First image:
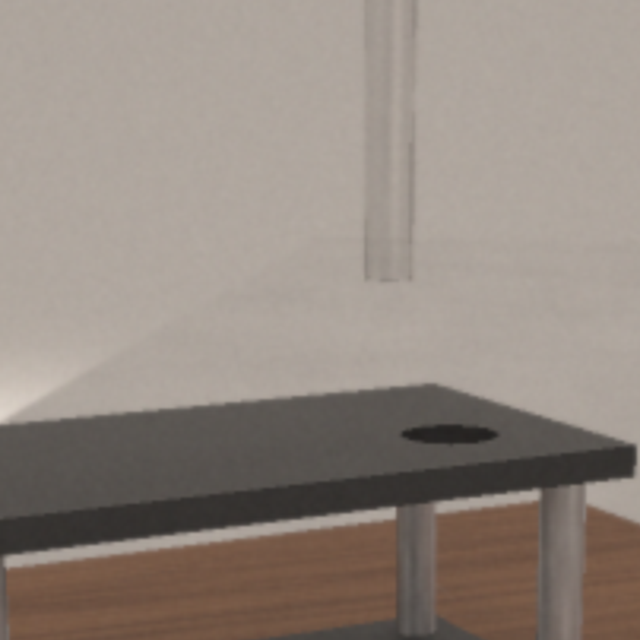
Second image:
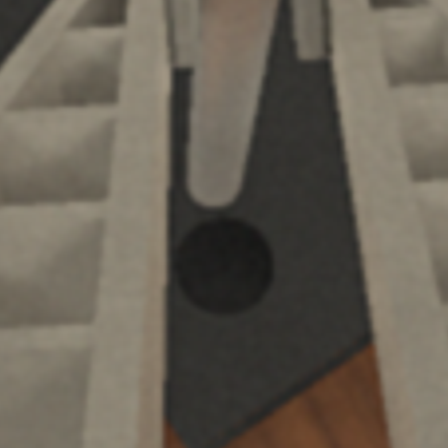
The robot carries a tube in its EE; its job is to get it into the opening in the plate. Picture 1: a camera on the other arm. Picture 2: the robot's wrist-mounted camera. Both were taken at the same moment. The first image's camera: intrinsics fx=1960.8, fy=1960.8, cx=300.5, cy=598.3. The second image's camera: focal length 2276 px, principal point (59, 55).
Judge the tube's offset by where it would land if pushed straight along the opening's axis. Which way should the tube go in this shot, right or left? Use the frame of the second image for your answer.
It should go right.
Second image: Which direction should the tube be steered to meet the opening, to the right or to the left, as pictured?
It should be steered to the right.
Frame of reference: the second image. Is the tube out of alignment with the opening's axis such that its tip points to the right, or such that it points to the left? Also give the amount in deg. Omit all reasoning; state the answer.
2° left
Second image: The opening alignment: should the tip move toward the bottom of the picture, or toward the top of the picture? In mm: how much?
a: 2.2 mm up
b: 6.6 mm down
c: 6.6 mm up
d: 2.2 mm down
b
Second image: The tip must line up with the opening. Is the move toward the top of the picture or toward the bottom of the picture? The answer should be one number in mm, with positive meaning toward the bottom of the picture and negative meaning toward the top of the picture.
6.6
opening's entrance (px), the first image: (449, 434)
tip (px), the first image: (388, 279)
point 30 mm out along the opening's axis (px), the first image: (452, 153)
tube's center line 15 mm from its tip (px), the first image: (389, 134)
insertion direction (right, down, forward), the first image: [0.01, 0.96, 0.28]
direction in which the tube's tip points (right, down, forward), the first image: [0.01, 0.97, 0.25]
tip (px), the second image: (213, 180)
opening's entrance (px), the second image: (224, 265)
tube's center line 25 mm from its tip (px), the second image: (219, 136)
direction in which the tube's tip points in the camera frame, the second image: [0.05, 0.21, 0.98]
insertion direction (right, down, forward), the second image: [0.08, 0.21, 0.97]
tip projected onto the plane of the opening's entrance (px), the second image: (215, 205)
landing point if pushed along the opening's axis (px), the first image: (388, 434)
